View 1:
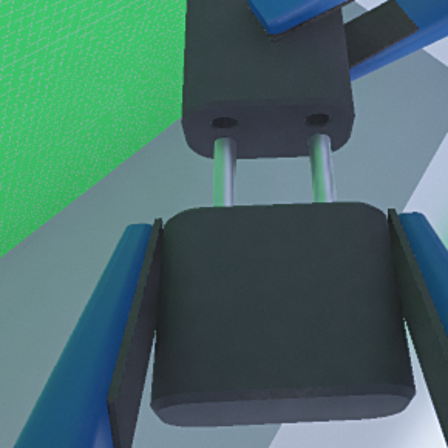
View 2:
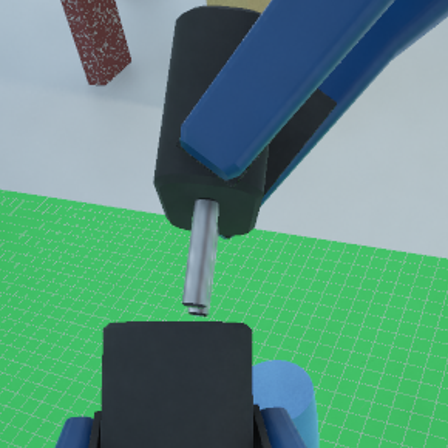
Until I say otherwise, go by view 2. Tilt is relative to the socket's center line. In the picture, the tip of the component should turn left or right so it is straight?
right
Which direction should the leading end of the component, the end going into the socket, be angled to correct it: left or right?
right
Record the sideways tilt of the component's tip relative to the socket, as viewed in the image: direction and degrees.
Left, 7°
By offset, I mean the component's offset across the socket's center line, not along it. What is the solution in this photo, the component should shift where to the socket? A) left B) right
B
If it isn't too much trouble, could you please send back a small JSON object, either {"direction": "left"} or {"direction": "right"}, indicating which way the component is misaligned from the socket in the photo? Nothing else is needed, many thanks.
{"direction": "left"}
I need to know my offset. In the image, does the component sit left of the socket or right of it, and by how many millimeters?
Left of it, 2.1 mm
